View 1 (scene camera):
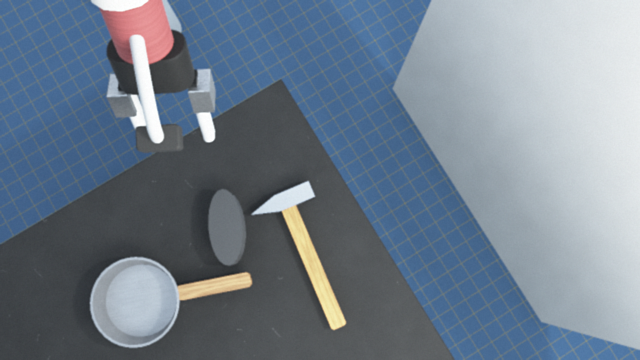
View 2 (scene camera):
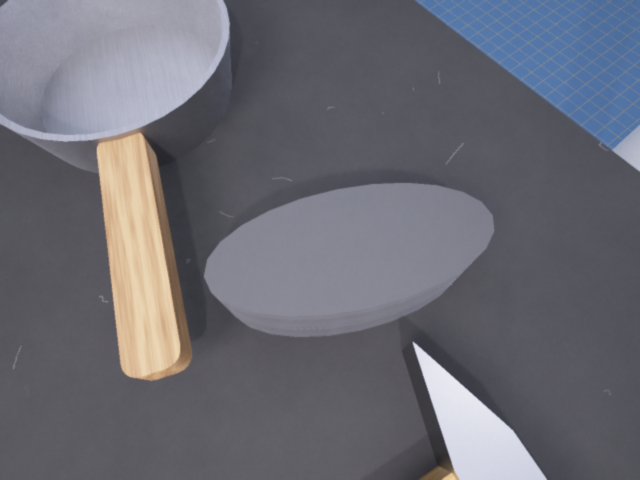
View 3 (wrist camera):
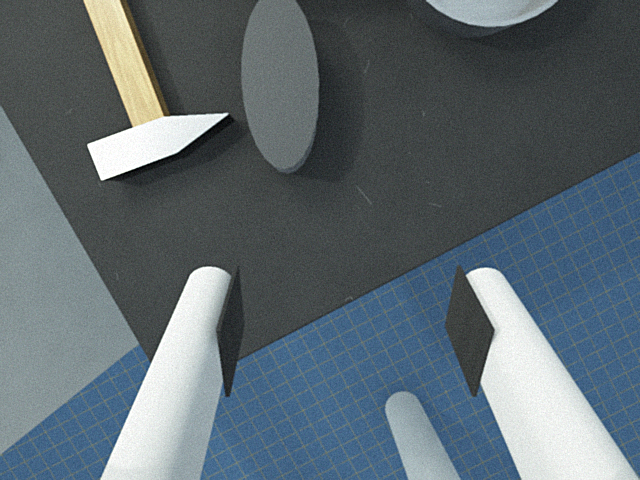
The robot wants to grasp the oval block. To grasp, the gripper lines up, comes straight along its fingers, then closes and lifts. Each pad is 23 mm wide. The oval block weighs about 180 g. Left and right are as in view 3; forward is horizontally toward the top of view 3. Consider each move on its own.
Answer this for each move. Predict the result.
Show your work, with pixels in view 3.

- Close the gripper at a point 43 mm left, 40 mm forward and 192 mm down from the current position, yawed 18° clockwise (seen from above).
Open fingertips: (228, 173) and (309, 201)
Their height above the table: 16 mm
Way in: clear.
Between the pads: nothing. They close 5 mm to the side of it.
Answer: The fingers miss it, and close on air.

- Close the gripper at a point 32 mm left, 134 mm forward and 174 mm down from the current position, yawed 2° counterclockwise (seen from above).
Open fingertips: (233, 47) and (326, 45)
Their height above the table: 35 mm
Way in: clear.
The fingers overlap it by 16 mm from their tips.
Width at the pads: 49 mm
Once gripped, the pads press on it head-on.
Weight: about 180 g
Center of mass: (282, 89)
The pads can hold that.
Answer: It's held firmly, and lifts cleanly.
